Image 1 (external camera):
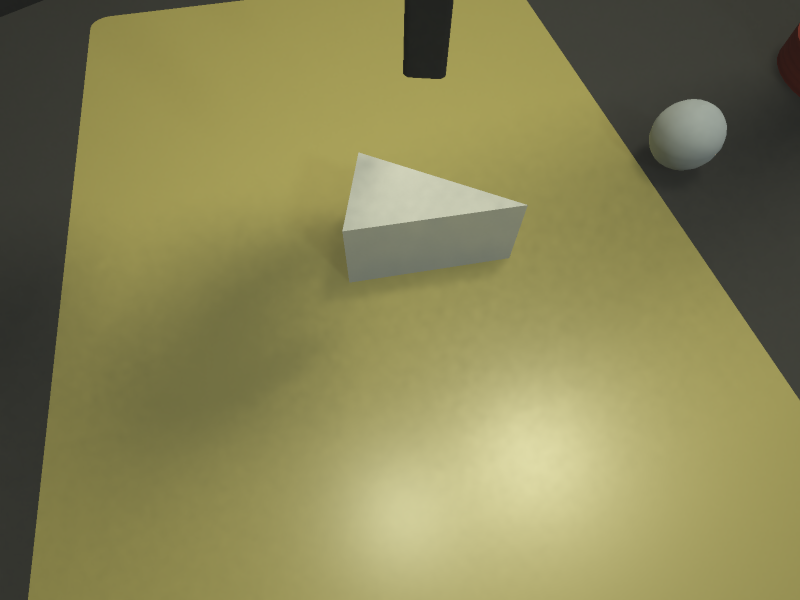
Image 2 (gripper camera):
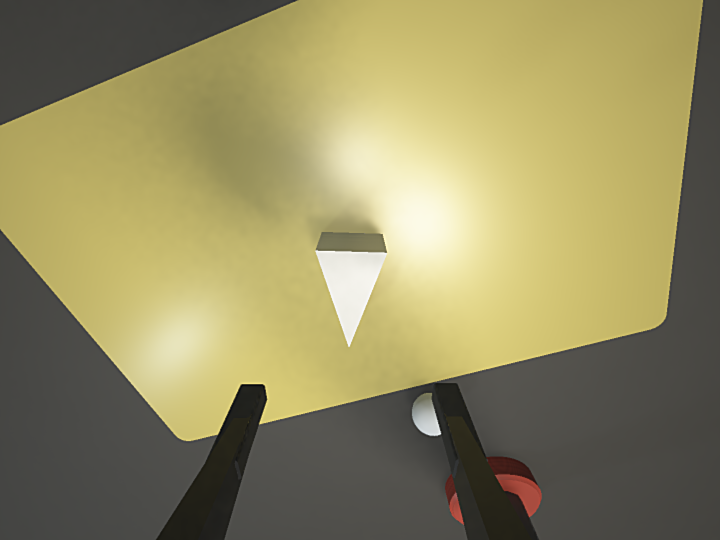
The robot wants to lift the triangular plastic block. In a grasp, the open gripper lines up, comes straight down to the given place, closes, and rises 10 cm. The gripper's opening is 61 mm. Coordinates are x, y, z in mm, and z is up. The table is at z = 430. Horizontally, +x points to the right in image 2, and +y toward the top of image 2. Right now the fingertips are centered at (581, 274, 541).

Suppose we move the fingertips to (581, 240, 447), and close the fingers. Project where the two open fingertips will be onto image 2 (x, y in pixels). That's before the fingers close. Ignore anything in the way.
(309, 322) and (397, 322)

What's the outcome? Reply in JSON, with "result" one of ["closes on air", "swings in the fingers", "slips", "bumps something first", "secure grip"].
{"result": "secure grip"}

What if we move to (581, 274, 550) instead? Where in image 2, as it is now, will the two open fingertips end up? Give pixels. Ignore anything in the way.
(259, 413) and (438, 412)

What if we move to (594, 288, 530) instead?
(304, 341) and (463, 340)

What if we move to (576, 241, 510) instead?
(281, 392) and (402, 392)

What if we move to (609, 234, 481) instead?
(348, 363) and (449, 363)

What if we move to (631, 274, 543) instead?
(403, 395) and (570, 394)

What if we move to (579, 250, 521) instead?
(280, 395) and (413, 395)

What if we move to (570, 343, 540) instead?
(192, 204) and (413, 204)

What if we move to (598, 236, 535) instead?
(320, 445) and (459, 445)
